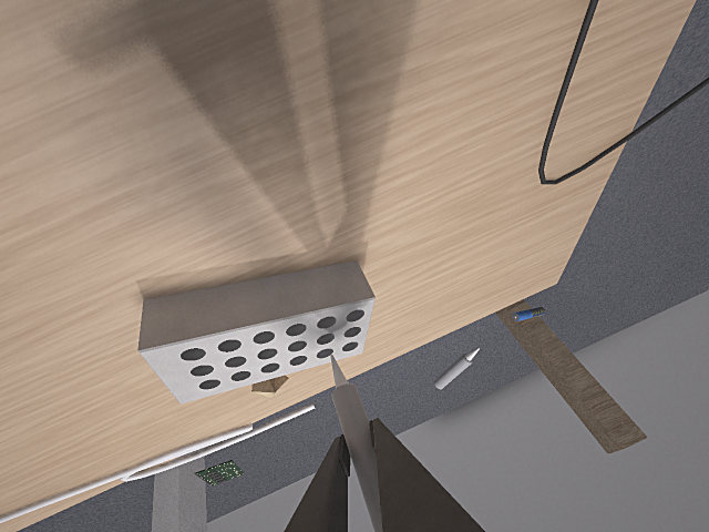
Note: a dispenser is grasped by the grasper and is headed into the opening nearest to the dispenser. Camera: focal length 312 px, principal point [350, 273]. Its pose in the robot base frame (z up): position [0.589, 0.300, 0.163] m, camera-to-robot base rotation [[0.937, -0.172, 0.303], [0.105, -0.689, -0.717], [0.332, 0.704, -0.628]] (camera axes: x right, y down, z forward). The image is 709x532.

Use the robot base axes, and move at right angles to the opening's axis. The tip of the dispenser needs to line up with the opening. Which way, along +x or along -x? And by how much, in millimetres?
0.5 mm -x
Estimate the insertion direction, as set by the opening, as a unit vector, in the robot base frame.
[0.00, 0.00, -1.00]
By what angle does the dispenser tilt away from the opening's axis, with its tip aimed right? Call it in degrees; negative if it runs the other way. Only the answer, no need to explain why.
0
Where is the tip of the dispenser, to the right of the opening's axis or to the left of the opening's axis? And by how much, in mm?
0.2 mm right
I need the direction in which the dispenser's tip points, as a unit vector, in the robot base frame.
[-0.01, 0.00, -1.00]
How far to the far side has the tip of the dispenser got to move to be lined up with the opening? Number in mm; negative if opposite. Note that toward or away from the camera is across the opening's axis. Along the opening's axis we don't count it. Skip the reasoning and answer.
-1.3
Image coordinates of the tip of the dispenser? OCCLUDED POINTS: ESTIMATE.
[331, 355]
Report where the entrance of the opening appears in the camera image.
[325, 339]
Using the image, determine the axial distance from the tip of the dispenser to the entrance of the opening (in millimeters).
11.5
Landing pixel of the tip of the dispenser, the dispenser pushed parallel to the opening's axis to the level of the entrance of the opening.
[326, 339]
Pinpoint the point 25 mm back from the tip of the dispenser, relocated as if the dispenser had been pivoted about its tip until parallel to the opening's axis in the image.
[344, 392]
